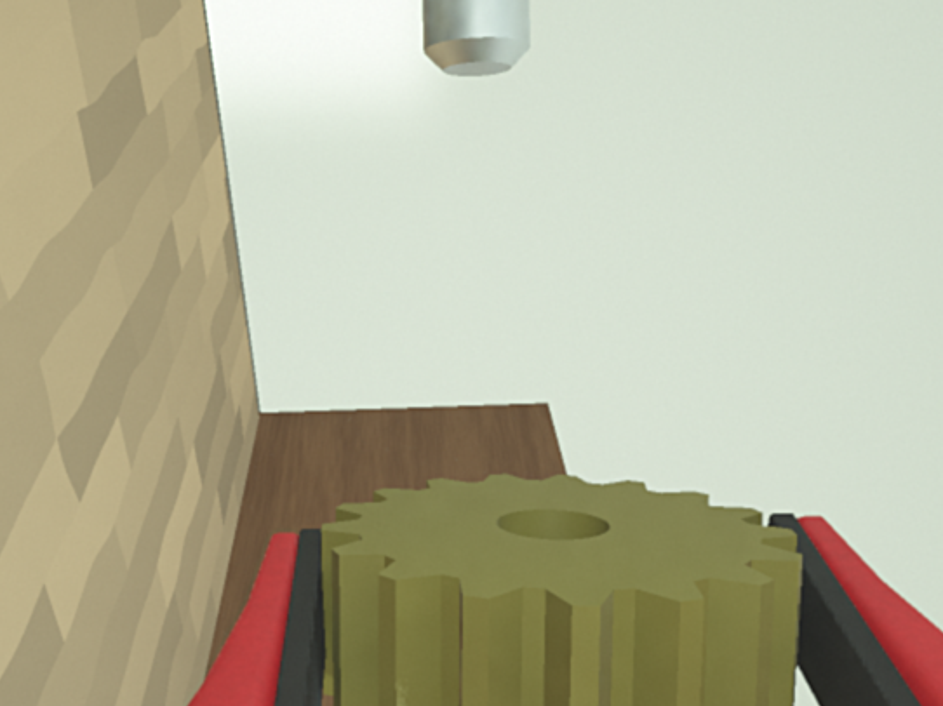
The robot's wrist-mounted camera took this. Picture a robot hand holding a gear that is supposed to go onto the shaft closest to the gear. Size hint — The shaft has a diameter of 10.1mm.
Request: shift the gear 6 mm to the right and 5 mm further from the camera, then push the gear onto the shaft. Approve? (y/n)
No. That move goes the wrong way. Shift the gear 6 mm to the left and 5 mm further from the camera. Then slide it straight on.
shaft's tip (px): [477, 69]
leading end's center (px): [552, 523]
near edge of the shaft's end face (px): [475, 62]
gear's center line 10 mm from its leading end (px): [550, 625]
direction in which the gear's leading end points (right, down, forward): [0.00, -0.99, -0.12]
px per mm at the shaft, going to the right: 10.6
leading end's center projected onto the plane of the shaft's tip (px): [545, 53]
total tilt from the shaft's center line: 2 deg
